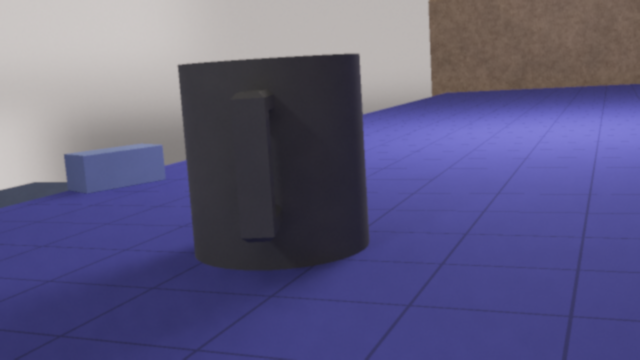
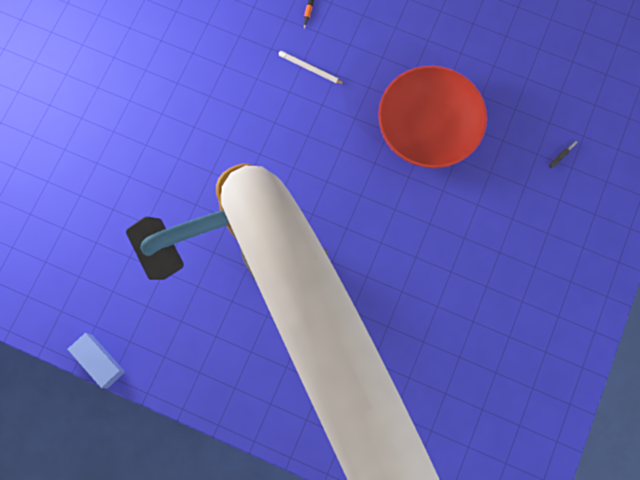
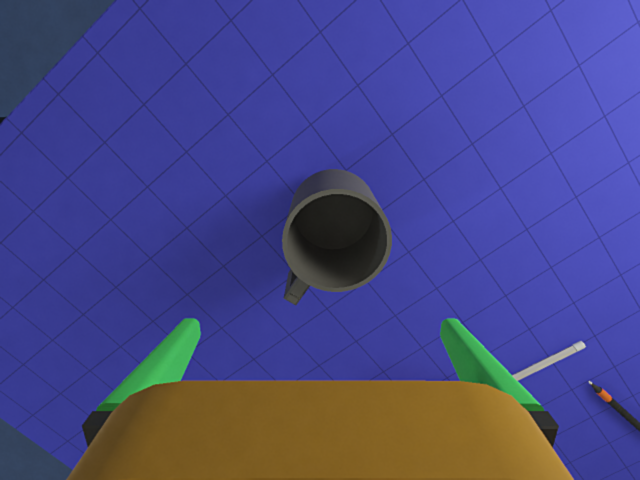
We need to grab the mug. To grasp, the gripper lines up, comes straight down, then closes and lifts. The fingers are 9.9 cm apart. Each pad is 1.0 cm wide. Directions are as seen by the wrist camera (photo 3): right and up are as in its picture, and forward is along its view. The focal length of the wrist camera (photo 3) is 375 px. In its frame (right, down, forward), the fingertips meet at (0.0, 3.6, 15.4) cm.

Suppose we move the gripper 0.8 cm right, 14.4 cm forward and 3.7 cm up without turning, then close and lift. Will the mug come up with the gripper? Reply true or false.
true

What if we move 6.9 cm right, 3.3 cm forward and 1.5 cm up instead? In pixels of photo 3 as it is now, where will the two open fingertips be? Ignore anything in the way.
(358, 282) and (557, 282)

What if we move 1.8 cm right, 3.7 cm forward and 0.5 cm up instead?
(257, 300) and (452, 300)
